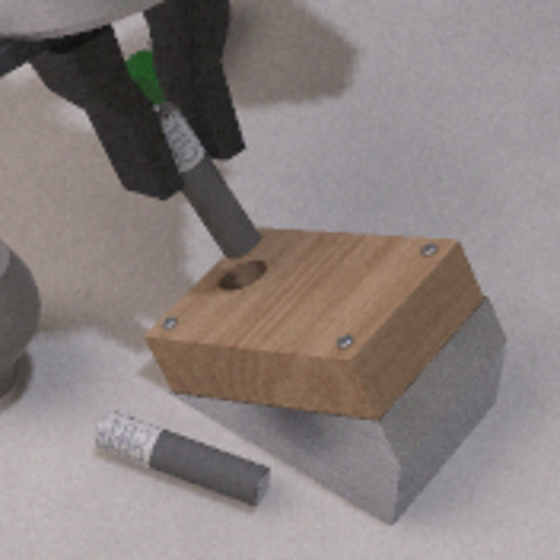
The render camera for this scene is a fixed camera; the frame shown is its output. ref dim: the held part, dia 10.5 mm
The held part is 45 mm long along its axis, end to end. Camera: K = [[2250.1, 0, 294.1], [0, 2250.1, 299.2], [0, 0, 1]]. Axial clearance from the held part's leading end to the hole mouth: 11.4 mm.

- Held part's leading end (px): [242, 246]
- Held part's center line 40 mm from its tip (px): [164, 126]
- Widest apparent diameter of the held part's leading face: 40 px
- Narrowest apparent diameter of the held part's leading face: 19 px
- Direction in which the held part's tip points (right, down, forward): [0.47, 0.72, 0.51]
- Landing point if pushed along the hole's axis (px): [260, 281]
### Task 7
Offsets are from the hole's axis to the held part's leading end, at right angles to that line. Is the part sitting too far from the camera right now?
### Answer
No
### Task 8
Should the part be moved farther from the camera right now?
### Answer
Yes
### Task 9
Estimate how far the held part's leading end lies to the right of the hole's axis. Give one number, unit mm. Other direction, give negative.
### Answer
+3.2
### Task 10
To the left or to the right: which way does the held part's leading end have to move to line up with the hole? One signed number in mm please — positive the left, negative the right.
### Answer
+3.2
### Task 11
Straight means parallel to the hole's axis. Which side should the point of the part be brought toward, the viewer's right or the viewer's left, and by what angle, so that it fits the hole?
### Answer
The viewer's left, 6°
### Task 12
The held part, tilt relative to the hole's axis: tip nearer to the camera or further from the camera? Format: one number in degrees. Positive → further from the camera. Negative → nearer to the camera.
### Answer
+2
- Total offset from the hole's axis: 8.4 mm
